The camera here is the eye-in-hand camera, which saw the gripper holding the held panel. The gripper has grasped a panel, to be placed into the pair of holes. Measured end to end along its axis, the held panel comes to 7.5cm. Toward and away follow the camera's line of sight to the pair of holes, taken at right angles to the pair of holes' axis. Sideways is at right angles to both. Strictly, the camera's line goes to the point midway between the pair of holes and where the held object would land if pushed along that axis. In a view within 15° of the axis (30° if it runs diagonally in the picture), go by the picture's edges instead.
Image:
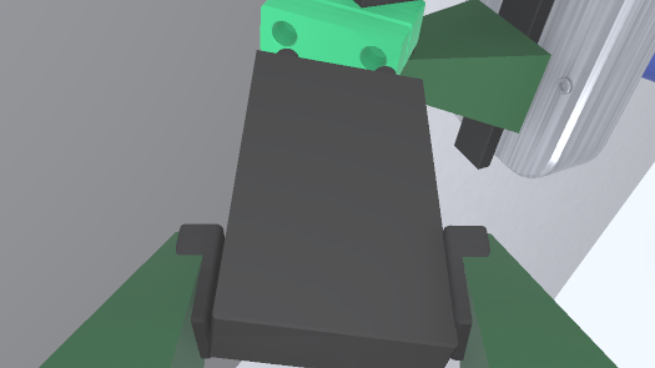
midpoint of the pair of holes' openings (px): [327, 46]
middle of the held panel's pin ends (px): [336, 66]
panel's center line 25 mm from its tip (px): [335, 136]
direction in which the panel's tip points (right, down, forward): [0.01, -0.72, 0.69]
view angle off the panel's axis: 33.5 degrees
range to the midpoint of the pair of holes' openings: 16.4 cm
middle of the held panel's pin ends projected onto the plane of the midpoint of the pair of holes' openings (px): [347, 49]
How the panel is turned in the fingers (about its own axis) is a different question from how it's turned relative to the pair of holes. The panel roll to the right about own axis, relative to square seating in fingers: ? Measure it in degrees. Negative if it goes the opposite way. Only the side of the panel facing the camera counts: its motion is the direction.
+11.5
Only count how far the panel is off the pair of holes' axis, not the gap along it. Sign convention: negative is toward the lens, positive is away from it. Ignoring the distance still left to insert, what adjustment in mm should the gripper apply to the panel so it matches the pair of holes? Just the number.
2.7
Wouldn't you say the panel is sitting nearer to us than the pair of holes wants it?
Yes
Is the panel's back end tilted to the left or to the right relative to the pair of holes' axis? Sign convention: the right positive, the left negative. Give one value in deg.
+17.8
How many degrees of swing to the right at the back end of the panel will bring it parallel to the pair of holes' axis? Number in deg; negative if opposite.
-17.8
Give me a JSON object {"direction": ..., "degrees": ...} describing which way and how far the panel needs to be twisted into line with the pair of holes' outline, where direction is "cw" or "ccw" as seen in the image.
{"direction": "ccw", "degrees": 5.6}
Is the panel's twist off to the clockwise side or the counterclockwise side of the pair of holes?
clockwise
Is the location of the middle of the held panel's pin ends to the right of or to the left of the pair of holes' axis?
right
